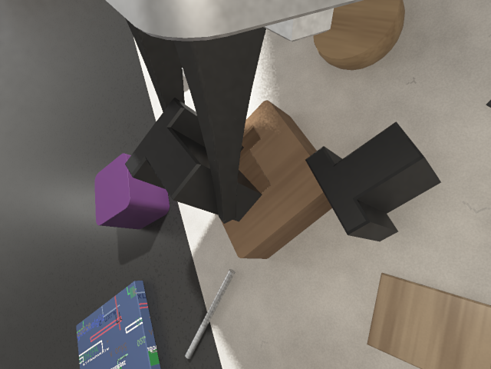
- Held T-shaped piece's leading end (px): [231, 185]
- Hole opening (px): [244, 170]
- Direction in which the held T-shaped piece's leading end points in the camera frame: [0.55, 0.28, 0.79]
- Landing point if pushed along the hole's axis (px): [254, 192]
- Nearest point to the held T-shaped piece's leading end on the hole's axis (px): [221, 161]

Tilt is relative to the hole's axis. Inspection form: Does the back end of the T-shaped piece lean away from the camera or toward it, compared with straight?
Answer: The back end leans 2.1° toward the camera.

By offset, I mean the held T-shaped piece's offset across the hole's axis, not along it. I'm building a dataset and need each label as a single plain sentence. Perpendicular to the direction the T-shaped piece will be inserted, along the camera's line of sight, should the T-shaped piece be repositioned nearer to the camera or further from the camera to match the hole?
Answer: It should be repositioned further from the camera.

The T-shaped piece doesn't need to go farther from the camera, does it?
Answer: Yes, it does.

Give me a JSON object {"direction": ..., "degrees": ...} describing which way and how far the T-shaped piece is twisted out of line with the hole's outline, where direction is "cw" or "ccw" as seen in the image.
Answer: {"direction": "ccw", "degrees": 12.0}

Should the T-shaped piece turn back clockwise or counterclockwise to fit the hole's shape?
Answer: clockwise
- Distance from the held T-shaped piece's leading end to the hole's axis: 15.8 mm
